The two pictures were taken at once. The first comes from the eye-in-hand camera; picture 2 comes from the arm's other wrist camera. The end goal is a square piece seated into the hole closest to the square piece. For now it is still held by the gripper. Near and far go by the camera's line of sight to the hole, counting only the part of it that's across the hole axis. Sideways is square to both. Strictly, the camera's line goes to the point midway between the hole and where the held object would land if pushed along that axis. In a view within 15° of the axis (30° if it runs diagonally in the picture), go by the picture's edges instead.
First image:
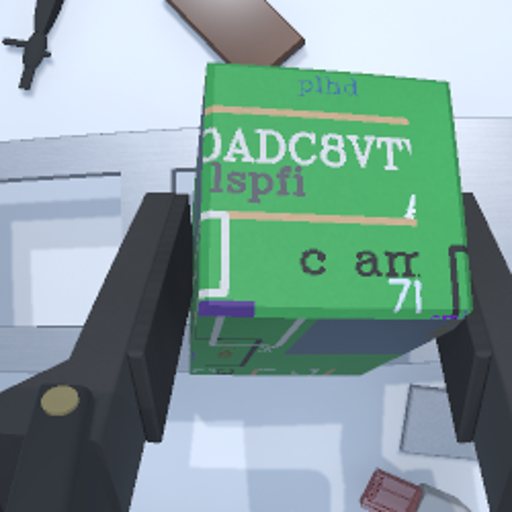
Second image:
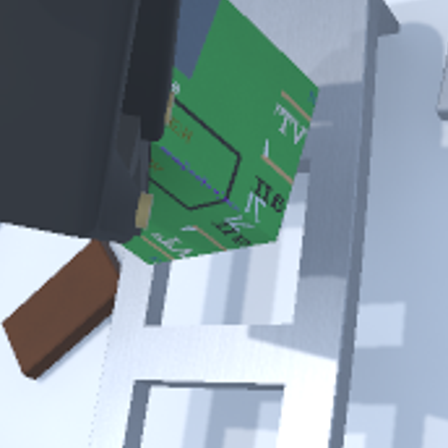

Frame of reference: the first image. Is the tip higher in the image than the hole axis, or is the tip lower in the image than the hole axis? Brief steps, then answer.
Tip at (274, 292), hole at (250, 243)
Gap along the axis ≈ 18.7 mm
Pushed straight in, it lands at (278, 290)
Its miss has a component of 47.3 px toward the bottom of the picture
Scale that way ≈ 3.97 px/mm
Offset = 47.3 / 3.97 = 11.9 mm
Answer: Lower

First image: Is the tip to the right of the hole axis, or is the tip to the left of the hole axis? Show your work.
Tip at (274, 292), hole at (250, 243)
Gap along the axis ≈ 18.7 mm
Pushed straight in, it lands at (278, 290)
Its miss has a component of 27.8 px to the right
Scale that way ≈ 3.96 px/mm
Offset = 27.8 / 3.96 = 7.0 mm
Answer: Right

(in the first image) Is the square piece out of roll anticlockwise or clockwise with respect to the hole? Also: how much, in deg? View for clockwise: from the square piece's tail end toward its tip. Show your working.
Across its tip, its midline runs from (195, 290) to (351, 293)
Matched to the hole, that would run from (195, 293) to (351, 290)
So it's rolled about 2° clockwise
Answer: Clockwise, 2 degrees

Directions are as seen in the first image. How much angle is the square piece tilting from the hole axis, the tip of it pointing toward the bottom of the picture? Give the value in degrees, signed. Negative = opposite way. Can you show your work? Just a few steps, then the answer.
Tip at (274, 292)
50 mm back along its center line: (317, 218)
If it were straight, that would be at (258, 299)
The difference has a component of 81.2 px toward the top of the picture
At about 6.36 px/mm, that's 81.2 / 6.36 = 12.8 mm
Its tail end leans asin(12.8 / 50) = 15° that way, so its tip points toward the bottom of the picture
Answer: 15

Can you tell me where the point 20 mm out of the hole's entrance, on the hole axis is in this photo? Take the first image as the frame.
(243, 239)

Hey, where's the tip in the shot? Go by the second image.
(236, 181)

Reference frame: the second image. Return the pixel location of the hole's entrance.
(226, 243)

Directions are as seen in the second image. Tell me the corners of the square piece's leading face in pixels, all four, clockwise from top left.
(203, 134), (317, 97), (276, 240), (157, 262)

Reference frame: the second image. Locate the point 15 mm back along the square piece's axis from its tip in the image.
(189, 142)

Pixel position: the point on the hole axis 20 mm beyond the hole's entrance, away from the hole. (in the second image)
(181, 211)

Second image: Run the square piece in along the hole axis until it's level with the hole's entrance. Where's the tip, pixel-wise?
(274, 214)

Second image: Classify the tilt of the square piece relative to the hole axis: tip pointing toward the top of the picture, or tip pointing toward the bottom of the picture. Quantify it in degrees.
Down, 1 degree
